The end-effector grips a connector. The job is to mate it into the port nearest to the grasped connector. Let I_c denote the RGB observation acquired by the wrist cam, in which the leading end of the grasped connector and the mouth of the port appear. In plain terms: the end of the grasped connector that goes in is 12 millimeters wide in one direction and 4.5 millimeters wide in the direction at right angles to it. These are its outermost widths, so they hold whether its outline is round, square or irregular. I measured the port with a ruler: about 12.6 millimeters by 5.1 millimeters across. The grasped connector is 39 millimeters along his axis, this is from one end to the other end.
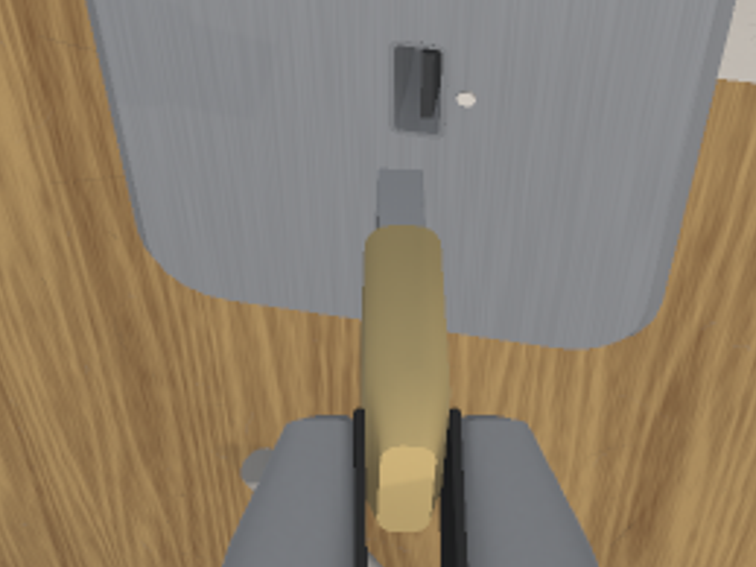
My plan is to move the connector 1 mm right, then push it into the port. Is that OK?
Not yet. That move goes the wrong way. Tilt the connector's rear end 9° left and 16° away from the camera, pivoting on its tip. Move the connector 1 mm left. Then guide it straight in.

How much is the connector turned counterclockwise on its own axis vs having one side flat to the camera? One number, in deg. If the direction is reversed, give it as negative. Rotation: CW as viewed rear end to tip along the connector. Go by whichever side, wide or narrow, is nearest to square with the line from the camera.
-4

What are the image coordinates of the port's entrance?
(417, 91)

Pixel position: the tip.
(397, 217)

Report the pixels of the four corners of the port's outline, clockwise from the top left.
(394, 44), (442, 50), (439, 134), (394, 129)

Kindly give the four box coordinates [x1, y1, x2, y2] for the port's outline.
[394, 44, 442, 134]

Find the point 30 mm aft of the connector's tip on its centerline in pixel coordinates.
(403, 418)

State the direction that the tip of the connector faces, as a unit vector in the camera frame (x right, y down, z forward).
[0.02, -0.71, 0.70]

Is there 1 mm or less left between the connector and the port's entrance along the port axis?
No

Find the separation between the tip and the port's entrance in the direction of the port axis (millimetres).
18 mm

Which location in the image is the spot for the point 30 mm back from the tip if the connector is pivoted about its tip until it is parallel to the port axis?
(337, 465)

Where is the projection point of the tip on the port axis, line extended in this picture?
(386, 216)

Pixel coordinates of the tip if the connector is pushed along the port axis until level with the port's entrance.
(427, 92)
